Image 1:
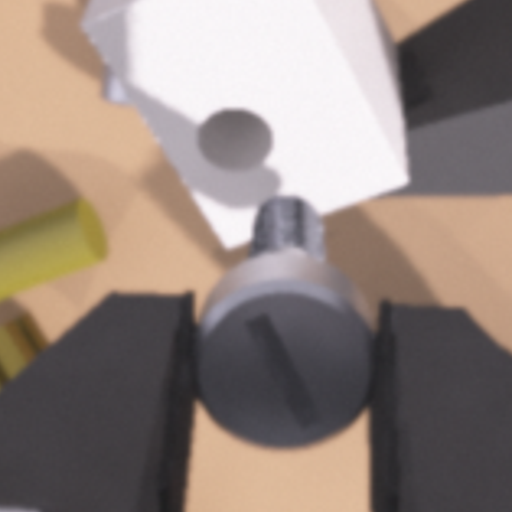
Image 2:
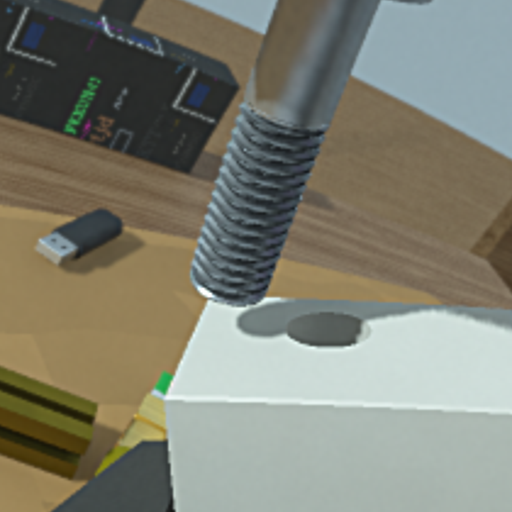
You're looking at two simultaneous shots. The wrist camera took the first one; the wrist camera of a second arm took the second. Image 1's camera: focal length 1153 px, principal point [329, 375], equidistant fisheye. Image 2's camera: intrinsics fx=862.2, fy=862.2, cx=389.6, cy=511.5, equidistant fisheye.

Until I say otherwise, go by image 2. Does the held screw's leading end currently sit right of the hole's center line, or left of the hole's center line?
left

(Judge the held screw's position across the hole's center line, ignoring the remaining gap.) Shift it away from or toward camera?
Away

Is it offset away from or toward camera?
Toward

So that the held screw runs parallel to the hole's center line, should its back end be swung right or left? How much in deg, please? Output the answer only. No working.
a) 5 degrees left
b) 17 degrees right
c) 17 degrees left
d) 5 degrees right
c

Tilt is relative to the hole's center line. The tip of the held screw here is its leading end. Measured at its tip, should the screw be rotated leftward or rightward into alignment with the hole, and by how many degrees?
Rightward, 17°

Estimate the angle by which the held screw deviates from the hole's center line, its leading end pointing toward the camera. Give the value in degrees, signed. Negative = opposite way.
-13

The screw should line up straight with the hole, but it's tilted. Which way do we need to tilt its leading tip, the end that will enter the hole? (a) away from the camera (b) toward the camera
b
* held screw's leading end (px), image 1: [287, 226]
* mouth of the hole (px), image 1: [235, 139]
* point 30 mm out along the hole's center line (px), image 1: [214, 323]
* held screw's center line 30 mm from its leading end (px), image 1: [285, 327]
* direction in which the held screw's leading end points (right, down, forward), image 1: [-0.03, -0.41, 0.91]
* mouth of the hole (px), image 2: [328, 329]
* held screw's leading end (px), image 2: [227, 283]
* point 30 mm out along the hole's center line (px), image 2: [339, 25]
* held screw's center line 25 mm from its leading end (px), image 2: [310, 45]
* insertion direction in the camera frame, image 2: [-0.06, 0.80, 0.59]
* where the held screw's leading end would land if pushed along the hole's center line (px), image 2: [229, 333]
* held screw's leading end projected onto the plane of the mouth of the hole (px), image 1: [288, 198]

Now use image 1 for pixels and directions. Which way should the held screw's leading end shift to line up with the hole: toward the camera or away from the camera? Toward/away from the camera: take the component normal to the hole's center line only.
toward
